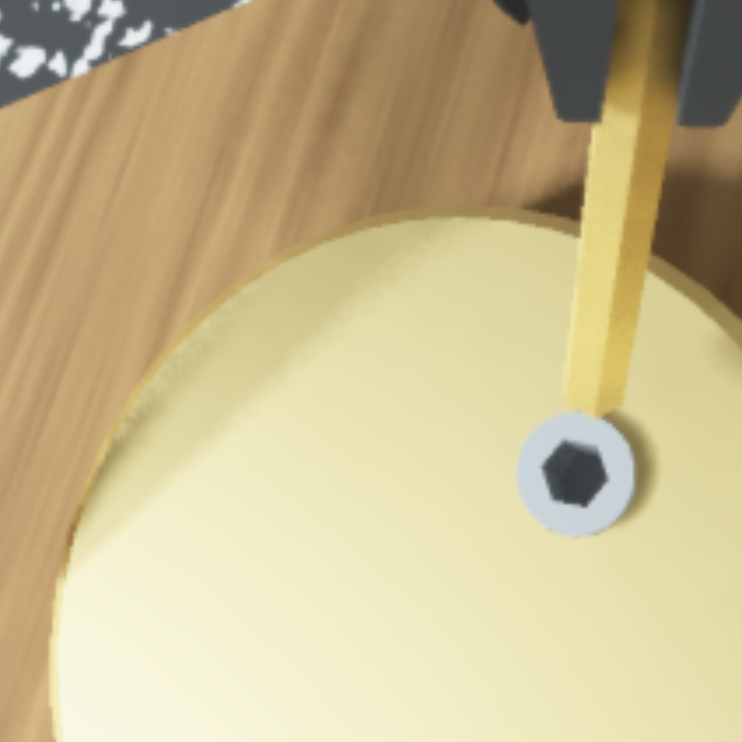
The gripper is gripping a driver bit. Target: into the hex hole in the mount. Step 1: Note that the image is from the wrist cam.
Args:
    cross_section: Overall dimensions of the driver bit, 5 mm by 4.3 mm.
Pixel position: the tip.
(593, 390)

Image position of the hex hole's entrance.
(574, 473)

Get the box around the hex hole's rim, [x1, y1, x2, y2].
[542, 439, 607, 506]

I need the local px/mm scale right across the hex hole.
12.4

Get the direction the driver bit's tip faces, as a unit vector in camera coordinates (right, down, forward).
[0.05, 0.63, 0.78]

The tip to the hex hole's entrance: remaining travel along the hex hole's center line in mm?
7.4 mm

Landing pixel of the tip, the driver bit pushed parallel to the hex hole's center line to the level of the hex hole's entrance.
(614, 408)

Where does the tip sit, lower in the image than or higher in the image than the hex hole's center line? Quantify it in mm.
higher, 4.8 mm

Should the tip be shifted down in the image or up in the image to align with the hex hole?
down

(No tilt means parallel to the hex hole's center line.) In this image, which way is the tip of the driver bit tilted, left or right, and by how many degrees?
Left, 17 degrees

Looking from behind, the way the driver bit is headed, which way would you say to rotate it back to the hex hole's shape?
Counterclockwise.

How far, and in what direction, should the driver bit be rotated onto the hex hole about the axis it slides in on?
18 degrees counterclockwise

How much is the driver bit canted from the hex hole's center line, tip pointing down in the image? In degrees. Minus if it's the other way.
13

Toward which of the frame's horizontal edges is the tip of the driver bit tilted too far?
Toward the bottom edge
